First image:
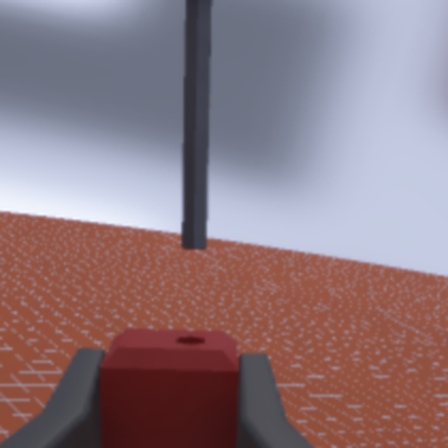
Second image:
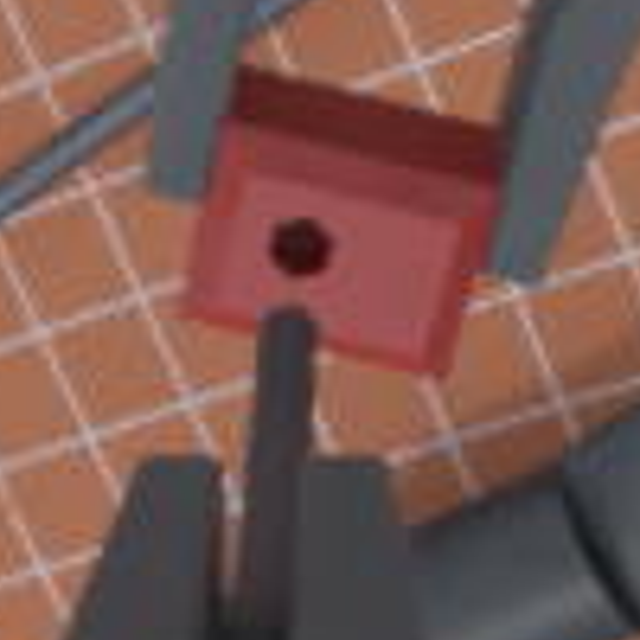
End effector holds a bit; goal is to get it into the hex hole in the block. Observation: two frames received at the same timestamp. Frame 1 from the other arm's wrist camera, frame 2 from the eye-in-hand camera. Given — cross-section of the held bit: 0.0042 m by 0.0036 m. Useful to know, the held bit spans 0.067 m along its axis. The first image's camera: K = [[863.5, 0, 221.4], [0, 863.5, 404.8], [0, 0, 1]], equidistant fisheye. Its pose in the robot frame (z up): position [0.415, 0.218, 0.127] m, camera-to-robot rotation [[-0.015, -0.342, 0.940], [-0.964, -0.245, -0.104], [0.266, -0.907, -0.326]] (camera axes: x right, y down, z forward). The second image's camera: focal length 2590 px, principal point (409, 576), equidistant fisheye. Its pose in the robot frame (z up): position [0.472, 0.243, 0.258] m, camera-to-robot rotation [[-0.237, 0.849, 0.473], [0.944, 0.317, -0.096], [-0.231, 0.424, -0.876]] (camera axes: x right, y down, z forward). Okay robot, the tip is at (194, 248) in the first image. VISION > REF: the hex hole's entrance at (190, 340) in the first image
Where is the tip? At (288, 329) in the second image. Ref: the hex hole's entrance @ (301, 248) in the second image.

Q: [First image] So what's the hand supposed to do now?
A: It's lined up and straight, so guide it straight in.
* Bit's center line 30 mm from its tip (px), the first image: (197, 41)
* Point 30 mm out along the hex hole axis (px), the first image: (195, 138)
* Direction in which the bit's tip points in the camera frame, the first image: [-0.02, 0.94, 0.34]
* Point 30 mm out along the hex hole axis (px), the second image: (280, 436)
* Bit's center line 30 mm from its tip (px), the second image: (269, 551)
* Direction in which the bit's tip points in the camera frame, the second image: [-0.01, -0.49, 0.87]
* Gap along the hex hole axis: 0.014 m
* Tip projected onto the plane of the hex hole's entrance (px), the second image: (297, 249)
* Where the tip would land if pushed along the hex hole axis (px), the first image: (192, 340)

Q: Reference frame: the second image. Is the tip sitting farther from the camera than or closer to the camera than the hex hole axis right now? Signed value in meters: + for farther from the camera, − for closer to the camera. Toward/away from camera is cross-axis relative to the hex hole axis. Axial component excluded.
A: 0.000
